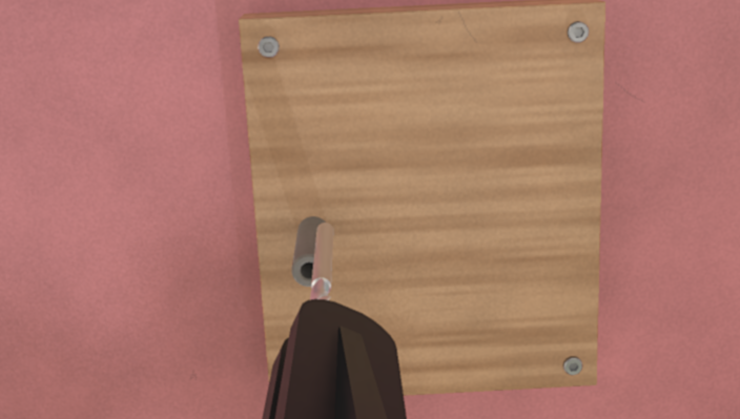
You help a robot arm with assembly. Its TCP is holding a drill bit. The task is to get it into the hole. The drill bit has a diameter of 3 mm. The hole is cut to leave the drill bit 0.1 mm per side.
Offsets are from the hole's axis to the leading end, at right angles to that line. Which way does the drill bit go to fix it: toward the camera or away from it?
Away from the camera, 9 mm.
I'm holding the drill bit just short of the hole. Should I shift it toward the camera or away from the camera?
I should shift it away from the camera.
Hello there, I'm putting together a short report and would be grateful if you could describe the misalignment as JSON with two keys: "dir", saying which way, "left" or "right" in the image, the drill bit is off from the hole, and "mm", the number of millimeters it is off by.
{"dir": "right", "mm": 2}
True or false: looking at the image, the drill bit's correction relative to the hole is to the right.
False
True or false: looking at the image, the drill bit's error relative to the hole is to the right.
True
